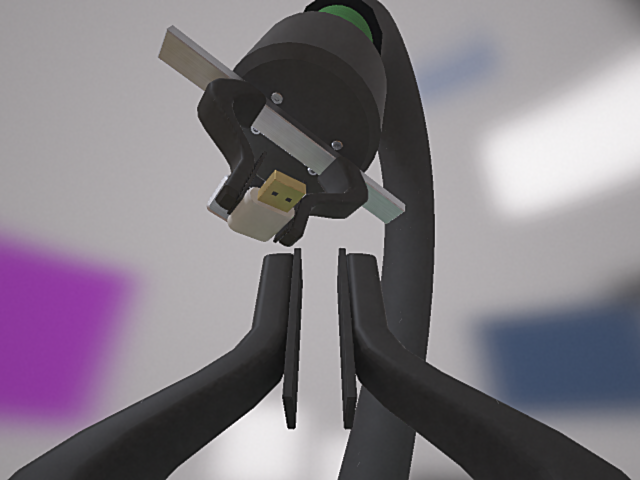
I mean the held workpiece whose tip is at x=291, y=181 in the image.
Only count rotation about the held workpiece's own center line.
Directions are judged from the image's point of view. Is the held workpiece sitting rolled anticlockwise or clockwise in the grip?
anticlockwise
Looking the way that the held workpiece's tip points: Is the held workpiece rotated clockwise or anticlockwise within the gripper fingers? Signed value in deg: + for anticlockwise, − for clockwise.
-14
